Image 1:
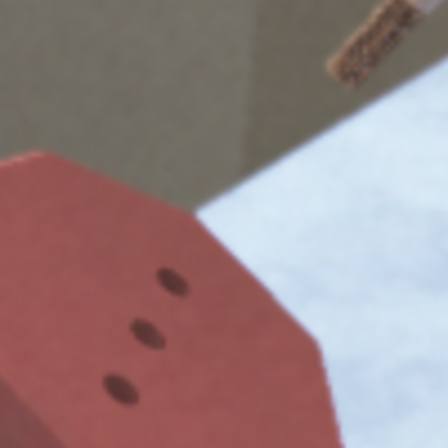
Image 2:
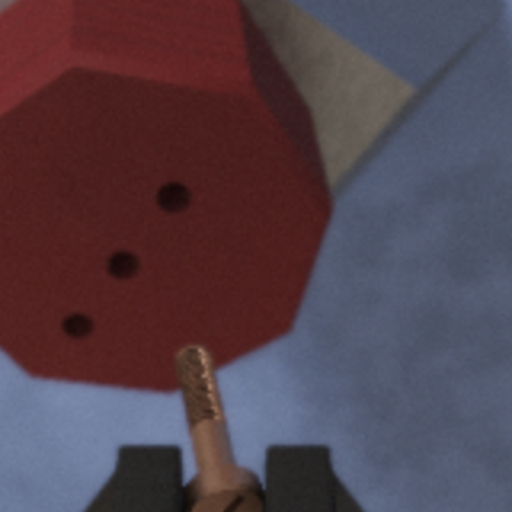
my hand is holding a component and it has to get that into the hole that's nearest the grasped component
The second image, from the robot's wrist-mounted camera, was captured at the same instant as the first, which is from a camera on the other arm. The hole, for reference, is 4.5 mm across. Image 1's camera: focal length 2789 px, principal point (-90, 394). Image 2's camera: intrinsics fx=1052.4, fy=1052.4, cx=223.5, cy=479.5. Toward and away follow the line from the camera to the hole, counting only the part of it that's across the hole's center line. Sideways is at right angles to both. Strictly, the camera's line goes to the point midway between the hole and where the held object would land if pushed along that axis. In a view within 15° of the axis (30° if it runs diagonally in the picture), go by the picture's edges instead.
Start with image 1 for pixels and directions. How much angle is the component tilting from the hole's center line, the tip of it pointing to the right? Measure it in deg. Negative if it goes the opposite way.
-5
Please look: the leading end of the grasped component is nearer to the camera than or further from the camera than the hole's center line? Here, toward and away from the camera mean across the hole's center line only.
further
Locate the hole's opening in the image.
(173, 282)
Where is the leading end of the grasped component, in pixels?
(342, 75)
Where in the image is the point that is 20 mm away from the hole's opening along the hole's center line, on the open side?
(278, 149)
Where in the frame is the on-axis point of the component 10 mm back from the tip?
(407, 5)
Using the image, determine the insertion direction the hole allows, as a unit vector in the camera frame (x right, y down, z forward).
[-0.49, 0.67, 0.56]
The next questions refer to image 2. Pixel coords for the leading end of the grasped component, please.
(193, 359)
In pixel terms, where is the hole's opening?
(173, 198)
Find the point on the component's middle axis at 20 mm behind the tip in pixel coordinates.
(224, 503)
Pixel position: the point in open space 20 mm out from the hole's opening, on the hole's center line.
(180, 299)
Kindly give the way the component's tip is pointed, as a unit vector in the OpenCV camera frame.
[-0.16, -0.74, 0.65]
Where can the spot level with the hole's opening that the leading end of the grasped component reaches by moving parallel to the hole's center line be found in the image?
(181, 194)
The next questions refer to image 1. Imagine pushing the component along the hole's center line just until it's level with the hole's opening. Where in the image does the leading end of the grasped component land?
(178, 281)
